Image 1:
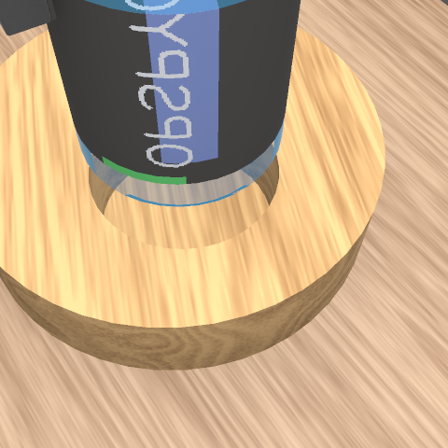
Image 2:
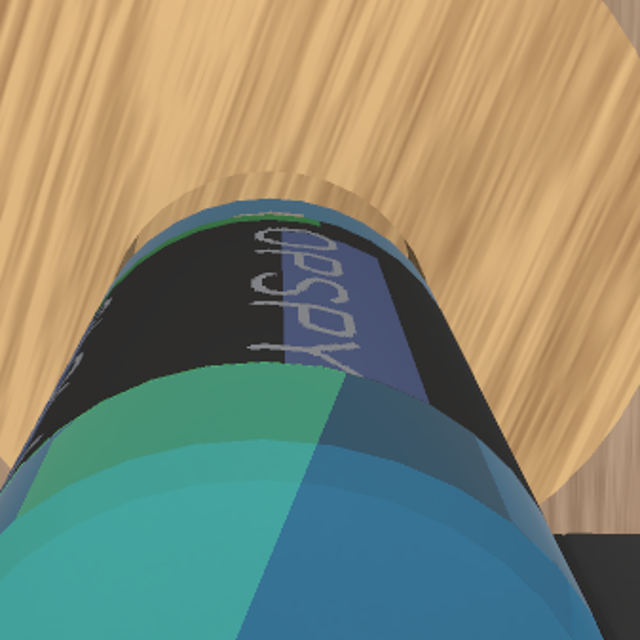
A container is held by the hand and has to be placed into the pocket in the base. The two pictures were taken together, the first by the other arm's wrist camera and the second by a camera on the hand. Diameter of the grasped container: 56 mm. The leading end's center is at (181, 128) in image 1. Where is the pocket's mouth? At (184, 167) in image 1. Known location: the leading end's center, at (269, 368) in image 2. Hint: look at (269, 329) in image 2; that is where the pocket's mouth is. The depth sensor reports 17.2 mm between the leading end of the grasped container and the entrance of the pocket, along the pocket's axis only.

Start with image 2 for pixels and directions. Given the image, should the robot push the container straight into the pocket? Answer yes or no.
Yes. It's lined up and straight, so slide it straight in.
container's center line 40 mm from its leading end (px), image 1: (173, 9)
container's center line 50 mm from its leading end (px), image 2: (266, 570)
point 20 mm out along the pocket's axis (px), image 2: (268, 378)
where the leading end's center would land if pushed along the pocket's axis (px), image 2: (269, 327)
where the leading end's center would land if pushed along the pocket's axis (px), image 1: (183, 166)
